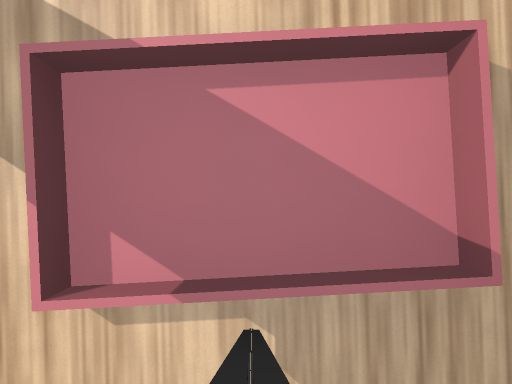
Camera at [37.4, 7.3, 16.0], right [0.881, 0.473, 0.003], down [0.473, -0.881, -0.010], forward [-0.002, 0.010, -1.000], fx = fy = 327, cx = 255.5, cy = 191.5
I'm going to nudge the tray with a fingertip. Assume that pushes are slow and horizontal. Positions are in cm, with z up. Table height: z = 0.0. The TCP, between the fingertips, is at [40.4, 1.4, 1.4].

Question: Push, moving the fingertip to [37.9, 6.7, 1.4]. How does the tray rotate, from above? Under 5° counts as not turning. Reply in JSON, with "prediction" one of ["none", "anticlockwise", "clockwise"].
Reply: {"prediction": "none"}

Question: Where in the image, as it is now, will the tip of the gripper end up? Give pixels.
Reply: [258, 212]

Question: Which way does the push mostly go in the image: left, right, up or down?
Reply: up

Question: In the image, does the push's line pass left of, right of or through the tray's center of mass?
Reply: Through it
